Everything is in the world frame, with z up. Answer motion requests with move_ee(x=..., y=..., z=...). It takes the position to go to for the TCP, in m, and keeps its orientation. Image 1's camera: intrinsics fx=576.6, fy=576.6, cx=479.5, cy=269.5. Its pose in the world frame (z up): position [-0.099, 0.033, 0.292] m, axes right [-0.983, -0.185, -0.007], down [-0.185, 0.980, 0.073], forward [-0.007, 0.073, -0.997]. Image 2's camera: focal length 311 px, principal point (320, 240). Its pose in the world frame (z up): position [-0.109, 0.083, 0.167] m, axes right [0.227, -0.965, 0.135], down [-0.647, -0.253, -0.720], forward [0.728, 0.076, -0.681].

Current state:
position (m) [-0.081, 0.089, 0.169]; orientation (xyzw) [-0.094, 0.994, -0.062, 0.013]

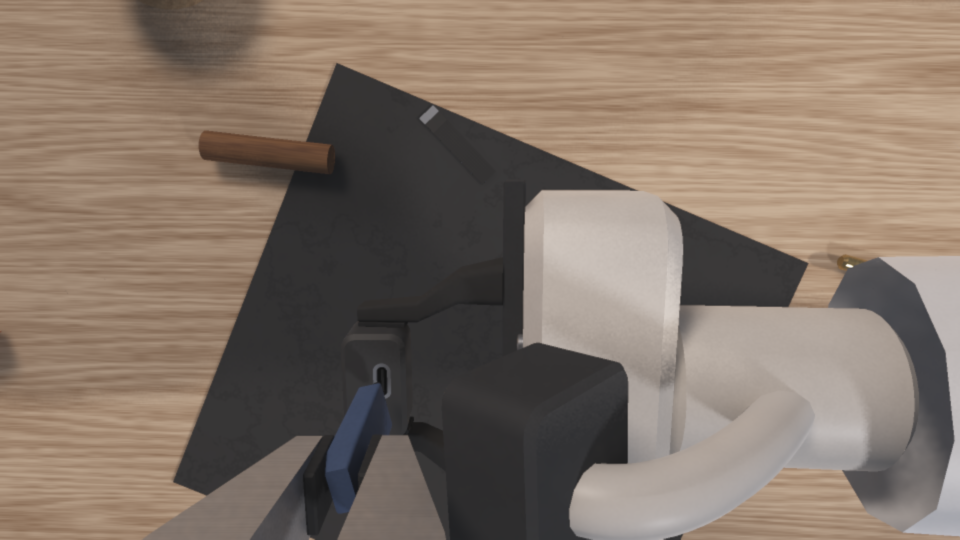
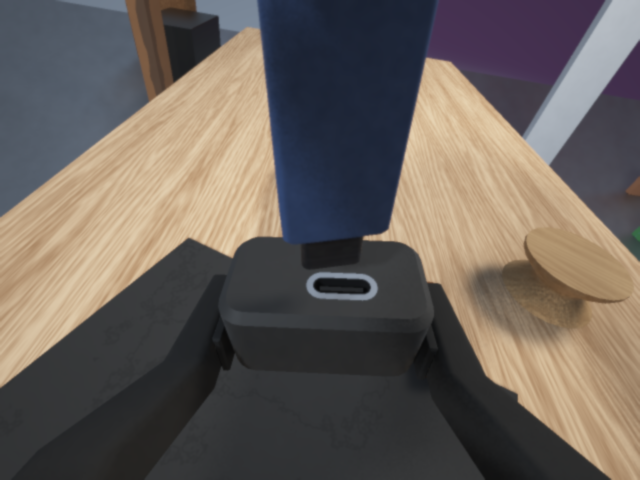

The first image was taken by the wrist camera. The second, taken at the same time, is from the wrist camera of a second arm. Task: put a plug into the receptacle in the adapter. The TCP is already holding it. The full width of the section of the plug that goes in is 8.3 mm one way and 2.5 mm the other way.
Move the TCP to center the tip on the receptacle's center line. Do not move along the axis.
move_ee(x=-0.080, y=0.087, z=0.169)
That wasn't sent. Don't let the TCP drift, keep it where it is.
move_ee(x=-0.081, y=0.089, z=0.169)
